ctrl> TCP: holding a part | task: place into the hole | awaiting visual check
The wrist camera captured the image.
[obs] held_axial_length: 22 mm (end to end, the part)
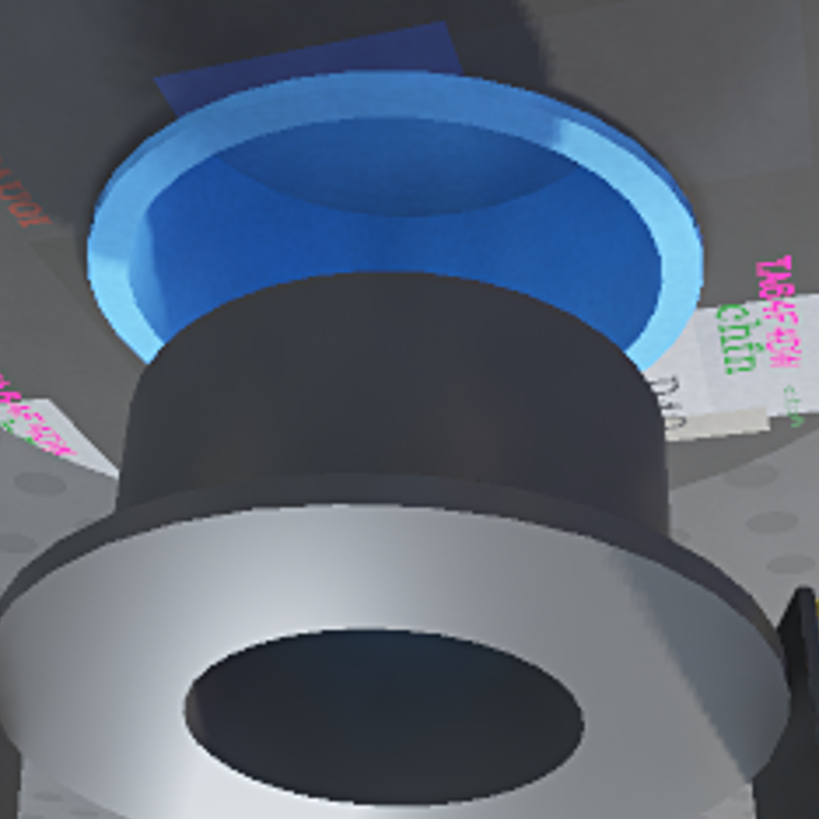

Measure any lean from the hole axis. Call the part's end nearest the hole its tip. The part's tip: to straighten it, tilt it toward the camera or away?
Toward, by 8°.

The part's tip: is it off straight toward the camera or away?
Away, by 8°.

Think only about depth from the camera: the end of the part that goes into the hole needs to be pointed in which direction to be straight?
Toward the camera

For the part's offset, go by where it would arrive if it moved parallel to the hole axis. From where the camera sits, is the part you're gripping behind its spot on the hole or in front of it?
Behind
